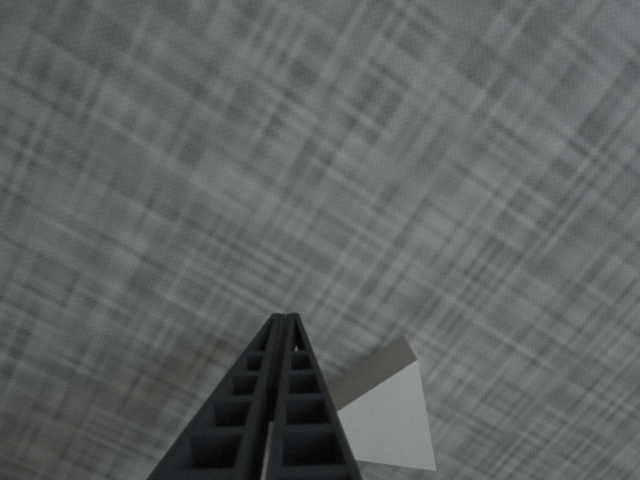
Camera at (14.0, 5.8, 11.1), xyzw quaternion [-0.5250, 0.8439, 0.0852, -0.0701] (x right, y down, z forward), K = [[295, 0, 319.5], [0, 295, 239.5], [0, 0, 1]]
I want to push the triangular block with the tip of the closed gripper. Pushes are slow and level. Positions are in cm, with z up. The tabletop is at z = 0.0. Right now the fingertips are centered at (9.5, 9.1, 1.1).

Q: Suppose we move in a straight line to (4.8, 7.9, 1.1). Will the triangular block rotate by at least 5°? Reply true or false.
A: false
